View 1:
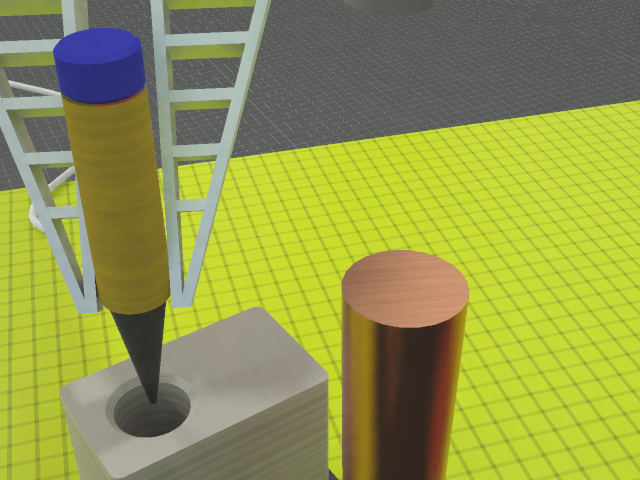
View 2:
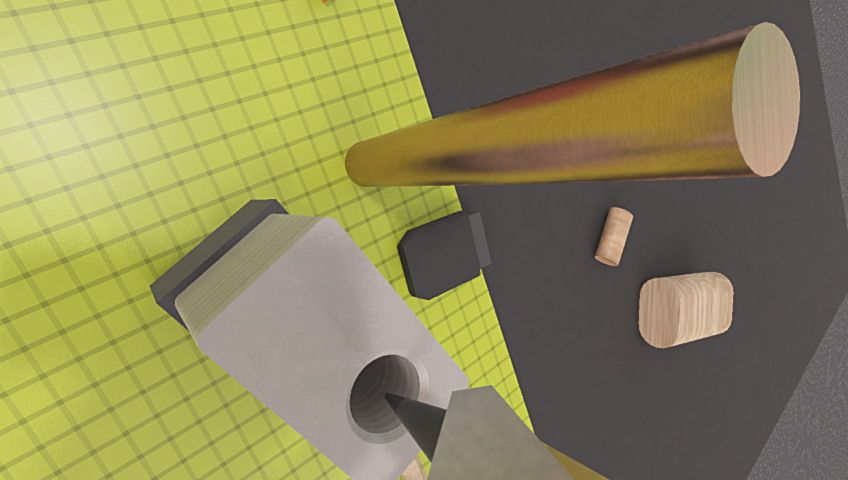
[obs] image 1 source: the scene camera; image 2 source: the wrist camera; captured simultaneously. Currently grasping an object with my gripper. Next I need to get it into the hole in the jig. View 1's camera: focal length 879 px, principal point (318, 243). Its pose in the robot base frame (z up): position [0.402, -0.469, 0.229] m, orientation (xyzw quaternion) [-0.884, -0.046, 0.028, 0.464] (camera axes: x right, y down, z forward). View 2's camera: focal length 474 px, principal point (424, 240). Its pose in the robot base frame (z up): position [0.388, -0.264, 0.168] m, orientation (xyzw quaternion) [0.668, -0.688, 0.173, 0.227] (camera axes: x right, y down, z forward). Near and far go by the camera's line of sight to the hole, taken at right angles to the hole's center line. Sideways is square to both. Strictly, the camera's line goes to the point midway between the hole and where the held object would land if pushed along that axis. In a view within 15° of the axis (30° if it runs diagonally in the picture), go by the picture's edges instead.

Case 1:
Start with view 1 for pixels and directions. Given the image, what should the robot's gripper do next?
It's lined up and straight, so slide it straight in.
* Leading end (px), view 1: (153, 401)
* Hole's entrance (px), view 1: (151, 404)
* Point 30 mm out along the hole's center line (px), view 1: (136, 310)
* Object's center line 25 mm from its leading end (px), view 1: (141, 324)
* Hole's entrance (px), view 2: (389, 396)
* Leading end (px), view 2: (387, 396)
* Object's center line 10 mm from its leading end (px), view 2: (409, 411)
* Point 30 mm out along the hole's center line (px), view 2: (468, 451)
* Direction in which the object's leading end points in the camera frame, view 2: [-0.54, -0.07, 0.84]
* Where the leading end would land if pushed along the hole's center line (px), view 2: (387, 395)
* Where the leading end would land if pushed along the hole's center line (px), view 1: (153, 402)
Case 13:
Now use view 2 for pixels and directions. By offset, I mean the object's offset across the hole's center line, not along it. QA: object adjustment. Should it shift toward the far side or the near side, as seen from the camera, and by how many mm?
Far side, 1 mm
